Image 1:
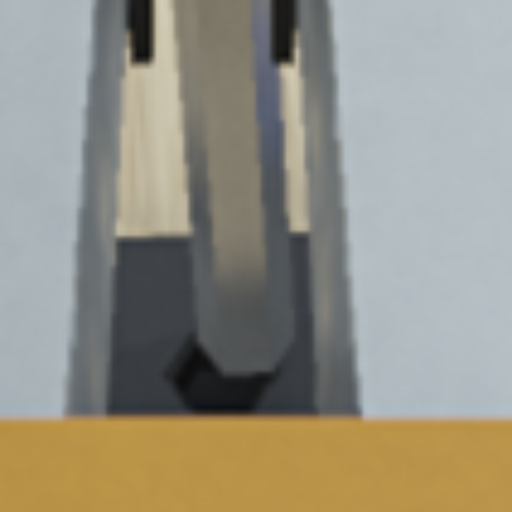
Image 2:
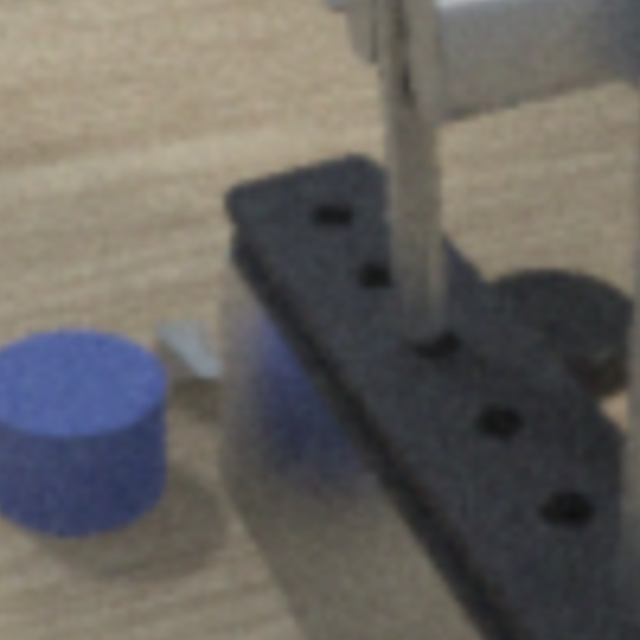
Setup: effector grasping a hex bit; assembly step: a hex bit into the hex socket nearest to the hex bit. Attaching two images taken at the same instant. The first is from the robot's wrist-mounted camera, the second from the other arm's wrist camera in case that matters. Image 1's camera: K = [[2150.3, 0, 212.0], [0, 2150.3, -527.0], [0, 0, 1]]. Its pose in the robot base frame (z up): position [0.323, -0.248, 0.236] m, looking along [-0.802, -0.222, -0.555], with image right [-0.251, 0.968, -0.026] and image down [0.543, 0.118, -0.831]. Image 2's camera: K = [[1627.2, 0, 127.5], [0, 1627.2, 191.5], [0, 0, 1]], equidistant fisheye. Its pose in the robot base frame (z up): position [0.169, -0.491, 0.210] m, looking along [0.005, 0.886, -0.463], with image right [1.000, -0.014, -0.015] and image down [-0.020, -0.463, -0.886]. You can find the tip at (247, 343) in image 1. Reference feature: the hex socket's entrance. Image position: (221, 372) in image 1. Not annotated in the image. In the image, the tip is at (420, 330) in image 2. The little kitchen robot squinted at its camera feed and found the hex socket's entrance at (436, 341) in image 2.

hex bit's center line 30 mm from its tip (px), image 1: (229, 70)
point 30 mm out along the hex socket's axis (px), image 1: (212, 103)
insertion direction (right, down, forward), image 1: [0.03, 0.89, 0.45]
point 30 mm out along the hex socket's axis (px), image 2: (429, 177)
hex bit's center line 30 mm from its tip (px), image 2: (412, 168)
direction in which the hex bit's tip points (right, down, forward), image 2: [0.13, 0.85, 0.51]
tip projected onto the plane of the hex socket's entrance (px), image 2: (420, 337)
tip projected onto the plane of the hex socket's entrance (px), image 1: (247, 355)
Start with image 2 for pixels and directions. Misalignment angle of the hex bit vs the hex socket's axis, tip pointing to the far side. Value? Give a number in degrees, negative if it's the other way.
+2
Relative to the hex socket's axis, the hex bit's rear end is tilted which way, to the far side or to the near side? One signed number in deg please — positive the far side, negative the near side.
-2
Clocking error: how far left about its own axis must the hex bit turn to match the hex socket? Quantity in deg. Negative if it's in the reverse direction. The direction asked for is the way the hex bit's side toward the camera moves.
0
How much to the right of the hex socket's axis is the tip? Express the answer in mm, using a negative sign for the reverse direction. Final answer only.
-2.5
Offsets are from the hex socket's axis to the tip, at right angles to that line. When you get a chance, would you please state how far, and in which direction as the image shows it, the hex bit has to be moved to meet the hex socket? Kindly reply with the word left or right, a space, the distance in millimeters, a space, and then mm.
right 2.5 mm
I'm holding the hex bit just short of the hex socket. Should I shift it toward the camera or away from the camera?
I should shift it toward the camera.
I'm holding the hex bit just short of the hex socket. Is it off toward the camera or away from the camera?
It's off away from the camera.
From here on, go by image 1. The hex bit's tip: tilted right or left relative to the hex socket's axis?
right
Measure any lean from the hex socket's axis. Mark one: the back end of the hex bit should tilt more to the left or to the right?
right
